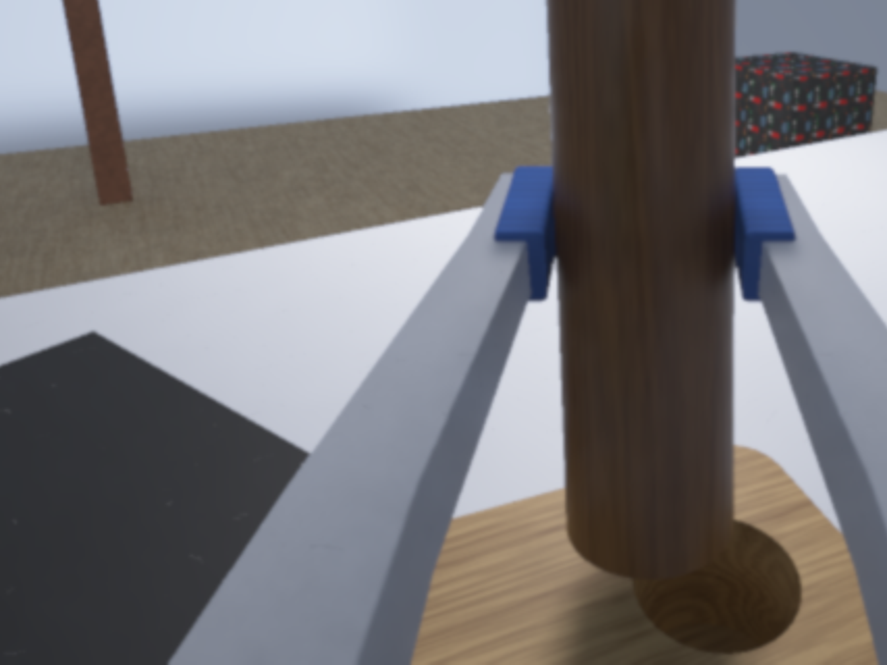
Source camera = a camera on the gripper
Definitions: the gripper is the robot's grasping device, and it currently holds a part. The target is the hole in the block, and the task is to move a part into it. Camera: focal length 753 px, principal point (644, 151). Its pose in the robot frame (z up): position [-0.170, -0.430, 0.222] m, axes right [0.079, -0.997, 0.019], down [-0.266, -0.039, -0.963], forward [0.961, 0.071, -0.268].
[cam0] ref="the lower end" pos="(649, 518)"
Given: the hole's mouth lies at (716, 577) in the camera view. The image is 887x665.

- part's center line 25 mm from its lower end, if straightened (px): (652, 393)
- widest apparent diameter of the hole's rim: 171 px
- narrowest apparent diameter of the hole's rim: 136 px
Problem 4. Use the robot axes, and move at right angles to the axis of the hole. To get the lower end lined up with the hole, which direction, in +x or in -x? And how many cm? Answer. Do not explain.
0.1 cm -x
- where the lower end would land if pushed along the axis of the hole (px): (648, 567)
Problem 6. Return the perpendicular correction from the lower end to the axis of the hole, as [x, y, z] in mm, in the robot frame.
[-1.1, -12.1, 0.0]
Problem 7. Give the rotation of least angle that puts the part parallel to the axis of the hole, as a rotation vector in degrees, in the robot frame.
[2, -6, 0]
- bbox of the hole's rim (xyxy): [632, 515, 802, 654]
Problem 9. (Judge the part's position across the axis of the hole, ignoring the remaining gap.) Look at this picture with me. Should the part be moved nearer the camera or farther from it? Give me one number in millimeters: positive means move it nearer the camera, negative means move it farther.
+1 mm
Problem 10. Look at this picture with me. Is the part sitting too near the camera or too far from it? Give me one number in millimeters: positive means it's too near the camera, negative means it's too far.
-1 mm
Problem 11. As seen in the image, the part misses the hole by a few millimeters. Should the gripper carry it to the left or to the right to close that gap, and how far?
To the right, 12 mm
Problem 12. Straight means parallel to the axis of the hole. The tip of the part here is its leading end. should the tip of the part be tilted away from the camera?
yes
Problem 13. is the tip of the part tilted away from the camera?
no
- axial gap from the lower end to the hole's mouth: 1.0 cm
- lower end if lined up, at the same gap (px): (719, 528)
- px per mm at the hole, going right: 5.7
